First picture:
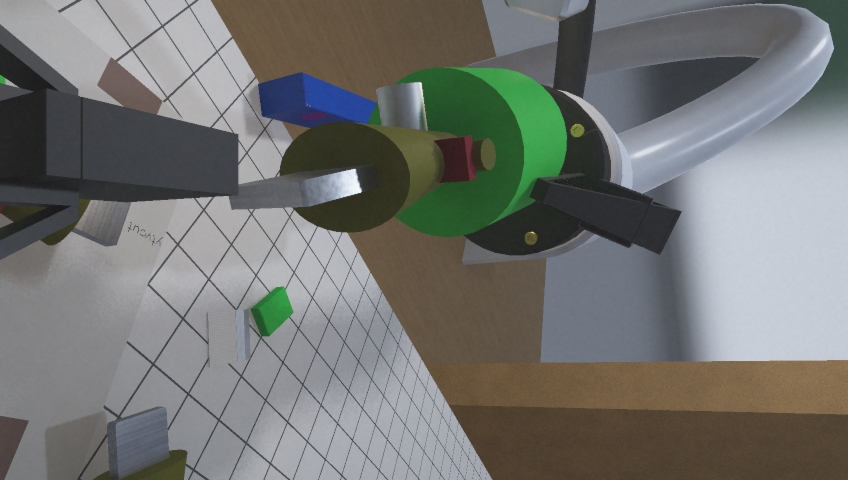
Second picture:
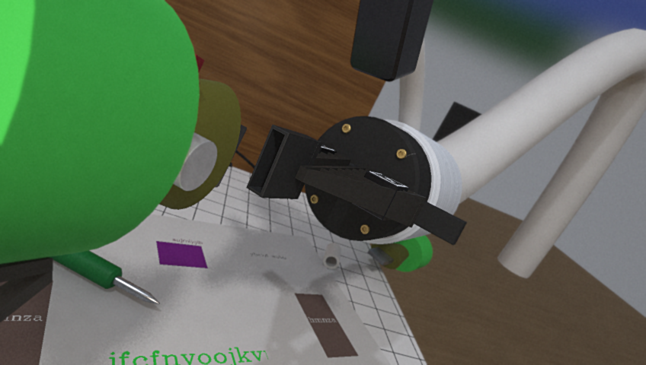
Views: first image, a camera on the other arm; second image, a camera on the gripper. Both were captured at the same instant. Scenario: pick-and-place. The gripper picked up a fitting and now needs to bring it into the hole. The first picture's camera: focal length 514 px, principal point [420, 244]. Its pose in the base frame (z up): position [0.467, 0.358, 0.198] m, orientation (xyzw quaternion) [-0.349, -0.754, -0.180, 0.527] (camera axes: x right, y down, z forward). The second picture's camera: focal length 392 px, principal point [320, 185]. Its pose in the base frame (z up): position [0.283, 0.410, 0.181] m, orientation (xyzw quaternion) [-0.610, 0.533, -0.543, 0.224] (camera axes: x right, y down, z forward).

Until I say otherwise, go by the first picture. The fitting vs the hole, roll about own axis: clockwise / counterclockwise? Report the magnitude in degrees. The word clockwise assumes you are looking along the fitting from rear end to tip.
0°

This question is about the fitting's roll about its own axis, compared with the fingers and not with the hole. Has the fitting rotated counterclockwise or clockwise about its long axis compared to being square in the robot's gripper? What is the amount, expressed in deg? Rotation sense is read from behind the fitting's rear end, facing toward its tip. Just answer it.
26° clockwise

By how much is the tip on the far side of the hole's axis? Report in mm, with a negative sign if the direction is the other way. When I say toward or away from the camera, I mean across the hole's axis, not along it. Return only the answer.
0

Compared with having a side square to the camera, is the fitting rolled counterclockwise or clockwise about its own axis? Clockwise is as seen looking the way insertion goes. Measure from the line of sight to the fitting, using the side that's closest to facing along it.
Counterclockwise

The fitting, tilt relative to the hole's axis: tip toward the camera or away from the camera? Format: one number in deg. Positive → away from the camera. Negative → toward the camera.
5

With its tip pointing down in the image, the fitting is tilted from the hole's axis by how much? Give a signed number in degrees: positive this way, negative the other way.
16

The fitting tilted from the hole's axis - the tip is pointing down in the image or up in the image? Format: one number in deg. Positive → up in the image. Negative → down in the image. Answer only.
-16
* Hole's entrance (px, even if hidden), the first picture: [180, 171]
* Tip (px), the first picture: [262, 196]
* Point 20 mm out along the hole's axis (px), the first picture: [277, 184]
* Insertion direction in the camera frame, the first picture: [-0.48, 0.00, -0.88]
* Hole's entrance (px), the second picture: [266, 161]
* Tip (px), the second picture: [227, 154]
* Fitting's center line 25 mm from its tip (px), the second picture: [183, 142]
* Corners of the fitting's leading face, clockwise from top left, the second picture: [235, 123], [246, 129], [219, 185], [208, 179]
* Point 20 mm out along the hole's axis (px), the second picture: [226, 154]
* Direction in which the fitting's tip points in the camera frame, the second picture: [0.22, 0.05, 0.97]
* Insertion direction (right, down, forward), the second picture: [0.49, 0.05, 0.87]
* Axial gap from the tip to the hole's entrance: 17 mm
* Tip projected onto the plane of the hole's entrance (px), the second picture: [261, 160]
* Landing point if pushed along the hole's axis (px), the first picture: [176, 187]
